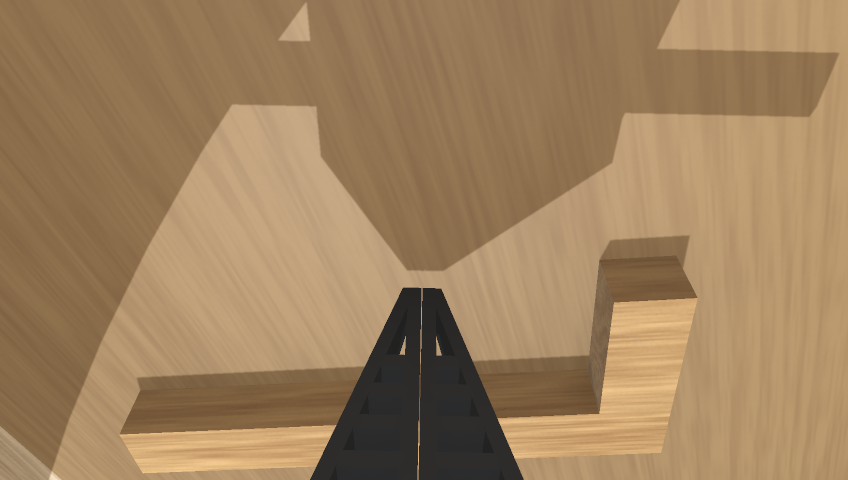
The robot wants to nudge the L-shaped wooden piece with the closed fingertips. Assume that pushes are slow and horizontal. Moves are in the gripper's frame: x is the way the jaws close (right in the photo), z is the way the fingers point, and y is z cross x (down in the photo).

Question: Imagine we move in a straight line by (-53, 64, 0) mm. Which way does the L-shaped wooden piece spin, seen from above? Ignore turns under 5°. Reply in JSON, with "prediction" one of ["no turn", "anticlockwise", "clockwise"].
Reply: {"prediction": "anticlockwise"}
